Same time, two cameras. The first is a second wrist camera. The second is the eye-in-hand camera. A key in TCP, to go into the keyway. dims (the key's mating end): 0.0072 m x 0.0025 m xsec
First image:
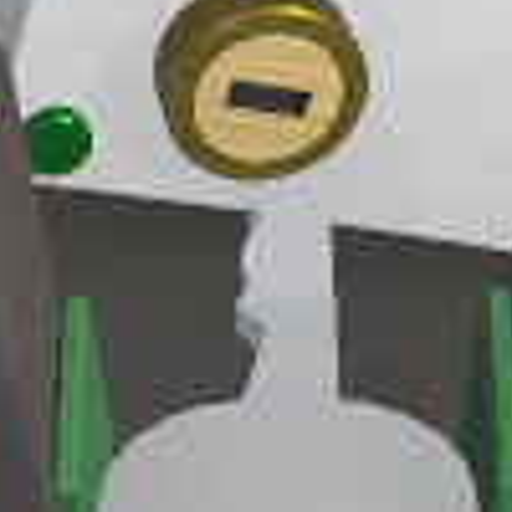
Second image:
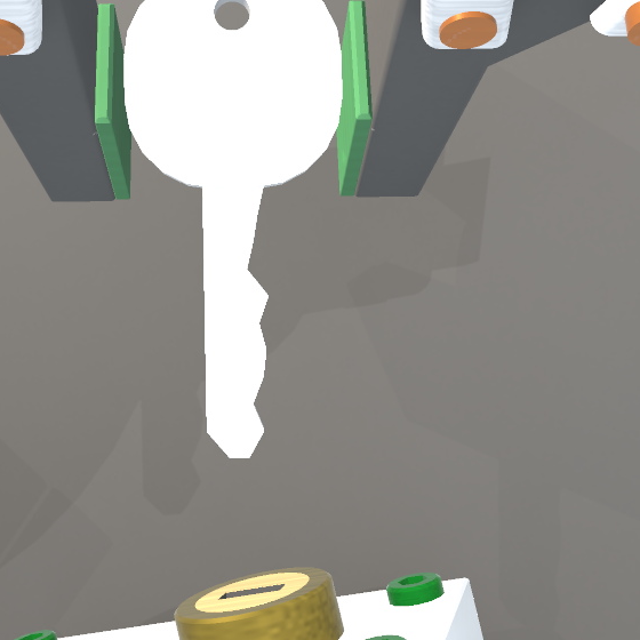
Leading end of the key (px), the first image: (283, 191)
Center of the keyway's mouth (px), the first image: (268, 98)
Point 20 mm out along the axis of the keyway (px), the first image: (322, 228)
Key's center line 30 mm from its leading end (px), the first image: (286, 419)
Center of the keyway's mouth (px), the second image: (252, 591)
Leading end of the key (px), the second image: (239, 456)
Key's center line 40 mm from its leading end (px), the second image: (233, 99)
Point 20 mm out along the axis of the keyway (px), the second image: (211, 418)
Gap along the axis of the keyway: 15 mm
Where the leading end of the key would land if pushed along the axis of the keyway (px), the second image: (270, 588)
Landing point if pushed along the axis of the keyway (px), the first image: (244, 95)
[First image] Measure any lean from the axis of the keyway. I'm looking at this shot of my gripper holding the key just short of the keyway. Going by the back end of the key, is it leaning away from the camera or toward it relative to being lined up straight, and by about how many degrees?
Toward the camera, 8°
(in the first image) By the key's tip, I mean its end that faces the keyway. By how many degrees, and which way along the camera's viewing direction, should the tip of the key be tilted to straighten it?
8° toward the camera
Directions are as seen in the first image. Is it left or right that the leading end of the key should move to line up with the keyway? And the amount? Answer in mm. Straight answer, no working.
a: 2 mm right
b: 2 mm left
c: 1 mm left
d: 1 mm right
a
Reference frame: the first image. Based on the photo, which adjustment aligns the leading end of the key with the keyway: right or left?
Right
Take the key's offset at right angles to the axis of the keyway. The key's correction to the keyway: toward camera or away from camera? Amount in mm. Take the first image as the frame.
Away from camera, 1 mm.
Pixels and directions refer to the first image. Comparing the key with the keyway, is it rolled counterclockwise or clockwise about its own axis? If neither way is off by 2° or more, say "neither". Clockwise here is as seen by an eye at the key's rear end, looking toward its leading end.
Counterclockwise
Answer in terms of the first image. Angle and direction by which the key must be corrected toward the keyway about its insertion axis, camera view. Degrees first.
19° clockwise
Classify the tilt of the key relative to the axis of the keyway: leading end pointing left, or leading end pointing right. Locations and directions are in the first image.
Right
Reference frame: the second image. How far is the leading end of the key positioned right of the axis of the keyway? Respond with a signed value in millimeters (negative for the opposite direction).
+2
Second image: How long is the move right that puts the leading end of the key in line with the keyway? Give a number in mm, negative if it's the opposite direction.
-2
